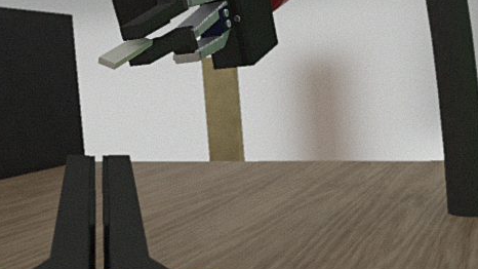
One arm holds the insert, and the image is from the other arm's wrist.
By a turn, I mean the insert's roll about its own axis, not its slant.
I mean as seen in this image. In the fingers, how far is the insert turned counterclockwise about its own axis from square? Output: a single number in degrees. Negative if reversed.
-28.1

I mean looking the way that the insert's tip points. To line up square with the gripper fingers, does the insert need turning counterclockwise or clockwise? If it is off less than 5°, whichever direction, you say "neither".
Clockwise

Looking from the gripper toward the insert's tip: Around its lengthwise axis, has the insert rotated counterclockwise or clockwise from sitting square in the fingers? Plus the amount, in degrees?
Counterclockwise, 28.1°
